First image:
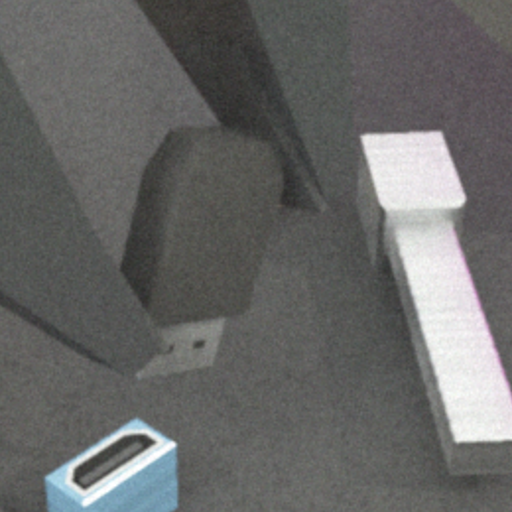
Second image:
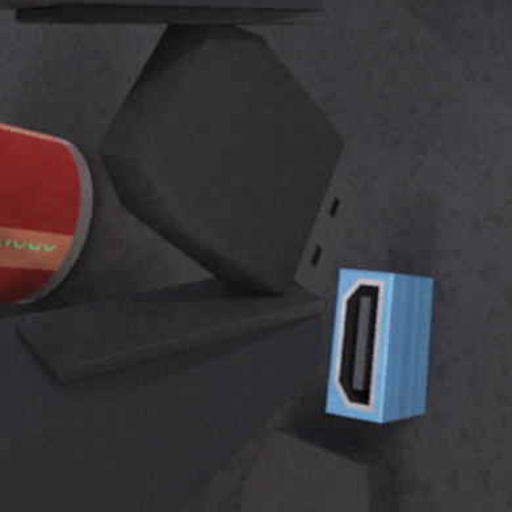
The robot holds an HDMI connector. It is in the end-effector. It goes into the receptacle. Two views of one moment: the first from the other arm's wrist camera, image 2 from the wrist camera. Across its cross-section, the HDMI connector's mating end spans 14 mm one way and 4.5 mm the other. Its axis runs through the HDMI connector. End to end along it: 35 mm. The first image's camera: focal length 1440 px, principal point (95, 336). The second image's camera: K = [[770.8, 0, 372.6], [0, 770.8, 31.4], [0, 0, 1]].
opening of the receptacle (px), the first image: (111, 458)
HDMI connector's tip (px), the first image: (166, 366)
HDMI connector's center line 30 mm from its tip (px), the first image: (217, 167)
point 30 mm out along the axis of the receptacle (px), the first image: (99, 286)
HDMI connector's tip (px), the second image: (326, 244)
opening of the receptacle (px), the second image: (358, 342)
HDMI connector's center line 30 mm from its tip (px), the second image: (187, 110)
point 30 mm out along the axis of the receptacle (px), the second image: (206, 347)
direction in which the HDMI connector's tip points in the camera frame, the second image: [0.41, 0.62, 0.67]
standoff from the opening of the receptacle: 10.1 mm
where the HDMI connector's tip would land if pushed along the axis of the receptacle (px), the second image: (366, 251)
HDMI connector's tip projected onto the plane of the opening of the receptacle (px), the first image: (167, 420)

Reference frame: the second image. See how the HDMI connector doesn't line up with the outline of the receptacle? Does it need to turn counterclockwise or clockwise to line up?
counterclockwise

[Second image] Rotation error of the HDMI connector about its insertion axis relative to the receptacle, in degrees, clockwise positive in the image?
+4.2

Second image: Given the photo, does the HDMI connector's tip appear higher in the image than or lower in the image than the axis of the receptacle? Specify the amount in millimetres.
higher, 11.4 mm

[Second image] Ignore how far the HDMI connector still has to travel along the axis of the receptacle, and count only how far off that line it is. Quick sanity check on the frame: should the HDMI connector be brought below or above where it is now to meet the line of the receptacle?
Below

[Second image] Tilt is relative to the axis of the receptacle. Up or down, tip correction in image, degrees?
Up 19.8°

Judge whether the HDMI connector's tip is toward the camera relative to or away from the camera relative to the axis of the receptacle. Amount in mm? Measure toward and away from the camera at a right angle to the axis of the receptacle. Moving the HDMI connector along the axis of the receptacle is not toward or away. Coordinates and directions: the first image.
away, 7.7 mm

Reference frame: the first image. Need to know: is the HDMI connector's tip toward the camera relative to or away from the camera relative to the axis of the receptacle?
away
